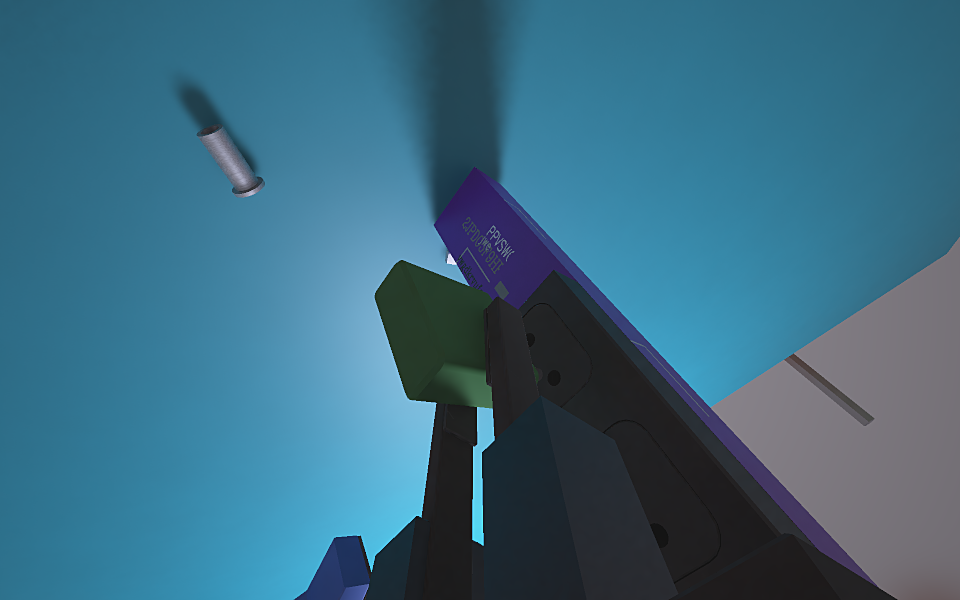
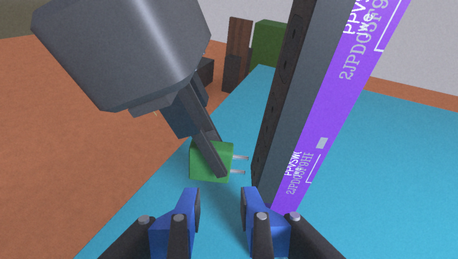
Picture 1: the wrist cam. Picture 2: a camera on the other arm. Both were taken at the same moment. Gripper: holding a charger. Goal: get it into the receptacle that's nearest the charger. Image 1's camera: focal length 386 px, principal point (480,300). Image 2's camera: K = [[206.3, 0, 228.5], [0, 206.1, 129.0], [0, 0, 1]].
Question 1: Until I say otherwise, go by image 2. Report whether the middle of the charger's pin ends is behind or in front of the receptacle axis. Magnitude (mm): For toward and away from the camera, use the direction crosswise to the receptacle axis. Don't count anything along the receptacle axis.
0.1 mm in front
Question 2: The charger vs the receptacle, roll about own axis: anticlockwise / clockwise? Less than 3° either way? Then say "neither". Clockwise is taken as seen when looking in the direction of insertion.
neither
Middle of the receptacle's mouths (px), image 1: (541,358)
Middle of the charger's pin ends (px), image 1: (525,354)
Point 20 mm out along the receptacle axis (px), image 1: (505,349)
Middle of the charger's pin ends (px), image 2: (246,165)
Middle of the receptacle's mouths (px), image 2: (256,166)
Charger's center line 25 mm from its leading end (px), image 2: (220,162)
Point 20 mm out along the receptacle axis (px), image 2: (235,164)
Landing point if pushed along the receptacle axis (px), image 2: (256,166)
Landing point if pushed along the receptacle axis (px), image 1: (540,358)
